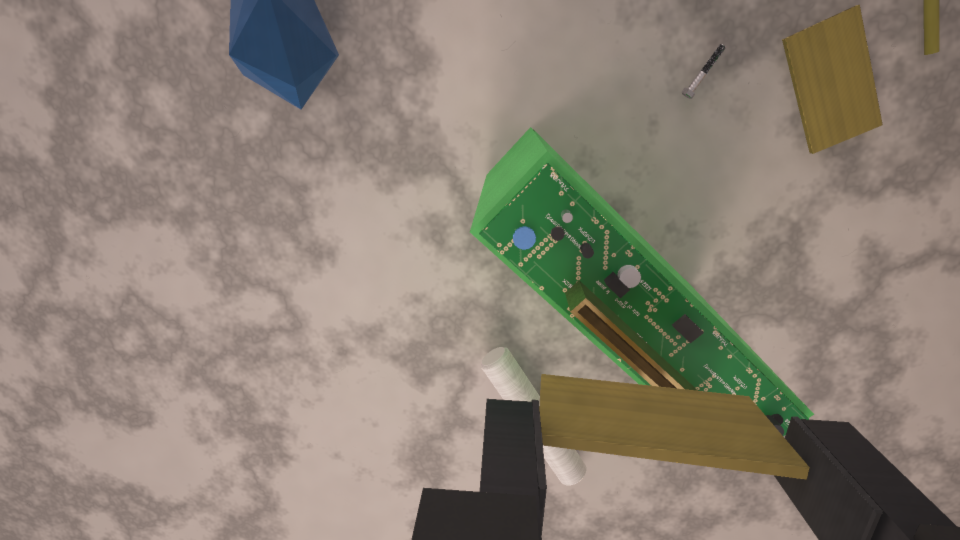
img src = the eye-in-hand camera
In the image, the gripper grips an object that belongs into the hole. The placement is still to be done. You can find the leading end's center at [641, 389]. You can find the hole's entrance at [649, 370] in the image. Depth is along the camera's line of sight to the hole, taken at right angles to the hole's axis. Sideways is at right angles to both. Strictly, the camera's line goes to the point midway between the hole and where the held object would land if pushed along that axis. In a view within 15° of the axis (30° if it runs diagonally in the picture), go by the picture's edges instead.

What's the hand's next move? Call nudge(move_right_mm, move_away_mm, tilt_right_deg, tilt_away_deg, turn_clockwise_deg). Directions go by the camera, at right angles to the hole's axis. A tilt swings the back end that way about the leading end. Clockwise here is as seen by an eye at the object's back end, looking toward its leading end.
nudge(5.0, -1.6, 1, 9, 41)
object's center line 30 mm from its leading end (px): [661, 440]
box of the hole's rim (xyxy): [577, 304, 716, 431]
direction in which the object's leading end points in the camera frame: [0.15, -0.21, 0.97]
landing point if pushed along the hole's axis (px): [637, 379]
